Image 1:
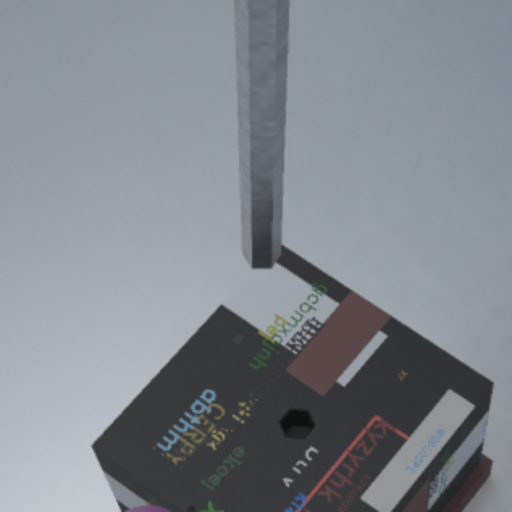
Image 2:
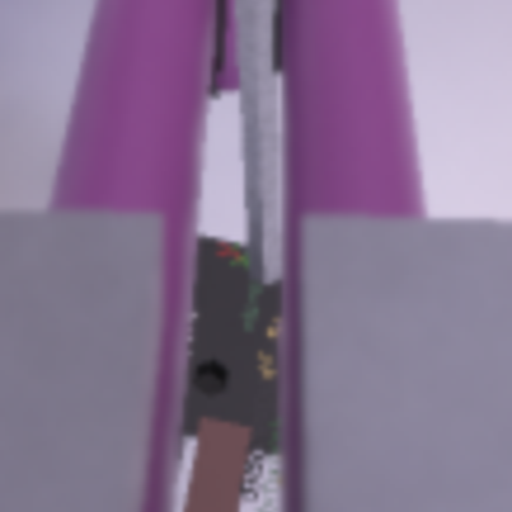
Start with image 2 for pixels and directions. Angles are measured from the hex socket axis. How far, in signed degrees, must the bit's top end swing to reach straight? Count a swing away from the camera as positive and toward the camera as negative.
-2.7°
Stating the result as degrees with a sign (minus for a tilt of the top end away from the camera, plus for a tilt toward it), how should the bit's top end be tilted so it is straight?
+2.7°
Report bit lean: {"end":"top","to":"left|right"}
{"end":"top","to":"left"}
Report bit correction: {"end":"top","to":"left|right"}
{"end":"top","to":"right"}
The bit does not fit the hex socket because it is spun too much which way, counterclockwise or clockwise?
counterclockwise
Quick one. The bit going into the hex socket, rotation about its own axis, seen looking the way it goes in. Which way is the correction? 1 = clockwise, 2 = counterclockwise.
1
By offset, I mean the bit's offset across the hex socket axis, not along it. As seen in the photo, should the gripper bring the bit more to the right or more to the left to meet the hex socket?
It should bring it more to the left.
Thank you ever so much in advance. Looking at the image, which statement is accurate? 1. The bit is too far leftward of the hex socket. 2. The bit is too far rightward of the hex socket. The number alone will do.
2
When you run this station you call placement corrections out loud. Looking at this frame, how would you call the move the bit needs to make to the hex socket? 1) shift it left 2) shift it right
1
